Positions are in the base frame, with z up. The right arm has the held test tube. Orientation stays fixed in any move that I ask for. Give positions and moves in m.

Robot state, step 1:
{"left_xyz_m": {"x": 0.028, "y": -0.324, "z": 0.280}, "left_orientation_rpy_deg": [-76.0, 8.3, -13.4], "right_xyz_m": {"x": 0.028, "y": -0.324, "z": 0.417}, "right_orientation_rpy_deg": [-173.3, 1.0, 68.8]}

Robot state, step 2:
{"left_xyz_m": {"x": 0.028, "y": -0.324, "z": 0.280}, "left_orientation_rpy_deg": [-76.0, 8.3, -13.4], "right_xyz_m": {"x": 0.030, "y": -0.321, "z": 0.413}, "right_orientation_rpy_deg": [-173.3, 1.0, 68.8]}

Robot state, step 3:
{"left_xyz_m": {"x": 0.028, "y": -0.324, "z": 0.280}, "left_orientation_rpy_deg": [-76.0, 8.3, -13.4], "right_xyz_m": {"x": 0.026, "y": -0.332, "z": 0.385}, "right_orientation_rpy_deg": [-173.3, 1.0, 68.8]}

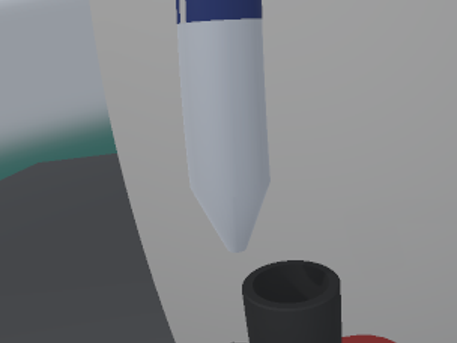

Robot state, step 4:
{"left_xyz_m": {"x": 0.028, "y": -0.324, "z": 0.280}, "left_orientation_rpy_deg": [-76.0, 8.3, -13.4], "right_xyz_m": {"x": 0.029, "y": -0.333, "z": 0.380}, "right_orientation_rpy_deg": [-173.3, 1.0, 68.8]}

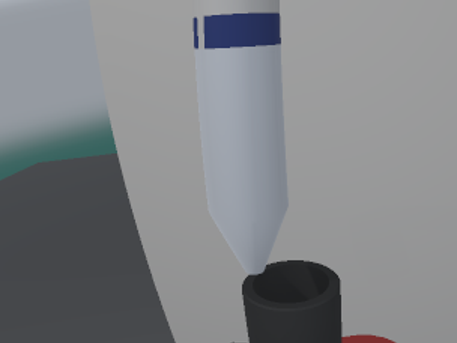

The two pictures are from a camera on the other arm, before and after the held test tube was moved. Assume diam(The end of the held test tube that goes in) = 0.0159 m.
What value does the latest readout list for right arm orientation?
[-173.3, 1.0, 68.8]
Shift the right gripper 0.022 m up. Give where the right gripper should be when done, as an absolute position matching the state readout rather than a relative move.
{"x": 0.029, "y": -0.333, "z": 0.402}
